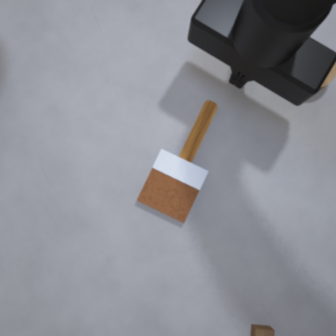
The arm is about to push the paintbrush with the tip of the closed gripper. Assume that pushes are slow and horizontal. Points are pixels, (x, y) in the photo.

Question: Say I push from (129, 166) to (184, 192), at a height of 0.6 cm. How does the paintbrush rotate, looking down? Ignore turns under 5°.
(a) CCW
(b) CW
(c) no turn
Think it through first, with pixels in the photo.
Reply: In the photo, it goes mostly right.
The center of mass is at (180, 168).
The push's line passes below the center of mass.
Pushing right, below the center of mass, turns it counterclockwise.
Answer: a
